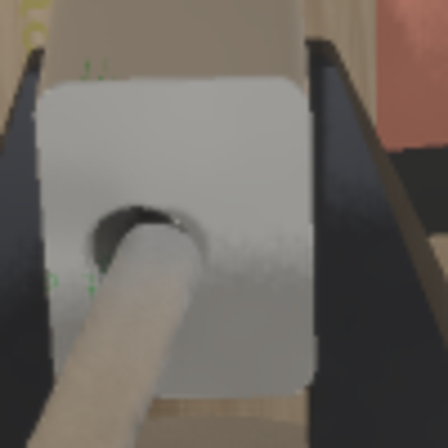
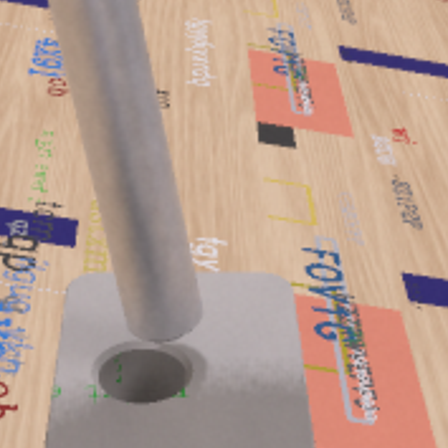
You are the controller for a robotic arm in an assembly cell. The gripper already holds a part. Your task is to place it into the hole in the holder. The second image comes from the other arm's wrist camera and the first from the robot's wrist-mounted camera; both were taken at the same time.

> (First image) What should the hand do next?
Swing the part's rear end 11° right, pivoting on its leading end. Move the part 2 mm left and 2 mm farther from the camera. Then push it straight in.
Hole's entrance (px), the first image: [137, 251]
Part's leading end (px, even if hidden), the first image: [161, 256]
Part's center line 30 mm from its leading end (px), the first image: [84, 438]
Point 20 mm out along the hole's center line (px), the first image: [129, 367]
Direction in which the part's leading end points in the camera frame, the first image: [0.31, -0.41, 0.85]
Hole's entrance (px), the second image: [142, 370]
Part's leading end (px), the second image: [166, 323]
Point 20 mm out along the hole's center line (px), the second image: [139, 196]
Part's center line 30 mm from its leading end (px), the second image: [104, 52]
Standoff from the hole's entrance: 4 mm
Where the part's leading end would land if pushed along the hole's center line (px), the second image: [166, 358]
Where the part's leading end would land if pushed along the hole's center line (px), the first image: [162, 232]
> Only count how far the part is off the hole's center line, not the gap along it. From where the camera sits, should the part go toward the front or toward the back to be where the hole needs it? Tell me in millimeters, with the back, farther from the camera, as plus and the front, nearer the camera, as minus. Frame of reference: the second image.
-2 mm
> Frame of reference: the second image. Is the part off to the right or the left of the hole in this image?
The right
